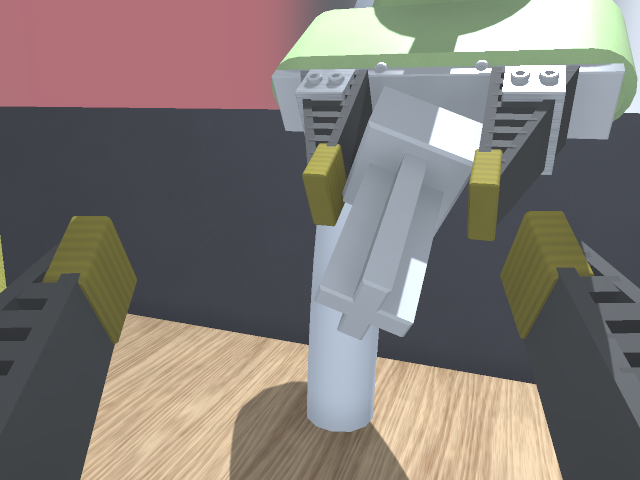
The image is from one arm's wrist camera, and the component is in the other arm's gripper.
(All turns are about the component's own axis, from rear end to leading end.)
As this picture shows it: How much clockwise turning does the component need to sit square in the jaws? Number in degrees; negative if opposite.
-24
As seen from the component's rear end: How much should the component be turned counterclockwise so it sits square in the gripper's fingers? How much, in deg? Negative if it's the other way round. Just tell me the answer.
-24
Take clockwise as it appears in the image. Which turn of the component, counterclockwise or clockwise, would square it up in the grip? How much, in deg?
Counterclockwise, 24 degrees
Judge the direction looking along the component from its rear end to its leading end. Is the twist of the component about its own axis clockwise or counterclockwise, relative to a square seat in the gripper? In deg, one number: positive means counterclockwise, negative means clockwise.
24
